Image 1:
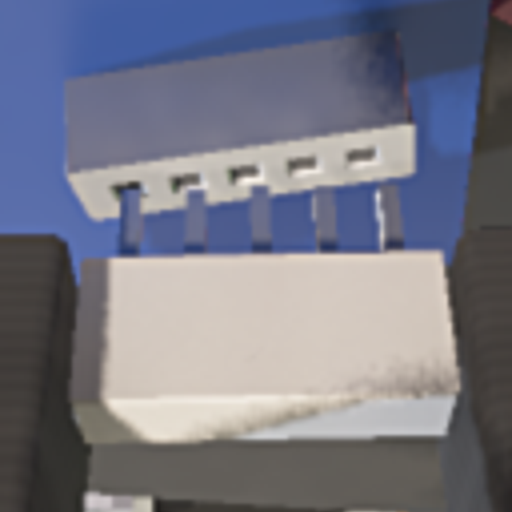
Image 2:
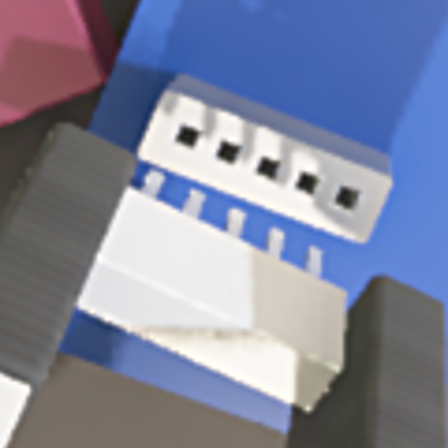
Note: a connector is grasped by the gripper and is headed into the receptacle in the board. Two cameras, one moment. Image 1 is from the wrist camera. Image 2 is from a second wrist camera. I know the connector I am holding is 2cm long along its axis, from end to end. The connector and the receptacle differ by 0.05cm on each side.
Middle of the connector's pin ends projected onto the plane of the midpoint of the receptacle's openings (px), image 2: [239, 202]
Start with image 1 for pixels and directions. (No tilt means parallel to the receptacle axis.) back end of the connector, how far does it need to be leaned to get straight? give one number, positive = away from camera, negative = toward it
+12°
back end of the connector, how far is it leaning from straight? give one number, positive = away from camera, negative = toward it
-12°
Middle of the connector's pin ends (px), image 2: [235, 216]
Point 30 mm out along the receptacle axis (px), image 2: [242, 275]
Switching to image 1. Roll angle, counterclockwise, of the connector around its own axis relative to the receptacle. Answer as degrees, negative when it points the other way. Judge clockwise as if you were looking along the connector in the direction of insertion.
-7
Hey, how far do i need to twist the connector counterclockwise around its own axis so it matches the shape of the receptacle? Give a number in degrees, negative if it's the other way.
7
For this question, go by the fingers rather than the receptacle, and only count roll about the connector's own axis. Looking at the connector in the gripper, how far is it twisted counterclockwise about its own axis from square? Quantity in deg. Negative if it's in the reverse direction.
0
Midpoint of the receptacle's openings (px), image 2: [267, 168]
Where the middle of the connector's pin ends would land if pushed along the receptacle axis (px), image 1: [254, 142]
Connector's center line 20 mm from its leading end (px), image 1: [265, 415]
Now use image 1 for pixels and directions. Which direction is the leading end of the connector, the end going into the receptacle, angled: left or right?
right
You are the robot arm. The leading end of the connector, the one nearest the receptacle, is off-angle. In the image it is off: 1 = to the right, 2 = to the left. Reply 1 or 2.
1
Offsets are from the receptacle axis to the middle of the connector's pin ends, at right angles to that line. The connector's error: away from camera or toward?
Toward the camera.
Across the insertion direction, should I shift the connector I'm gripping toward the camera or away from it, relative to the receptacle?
I should shift it away from the camera.
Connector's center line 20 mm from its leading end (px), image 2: [206, 334]
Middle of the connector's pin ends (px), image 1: [260, 192]
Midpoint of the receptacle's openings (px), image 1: [245, 174]
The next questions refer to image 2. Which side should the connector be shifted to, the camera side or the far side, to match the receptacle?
The camera side, 4.8 mm.
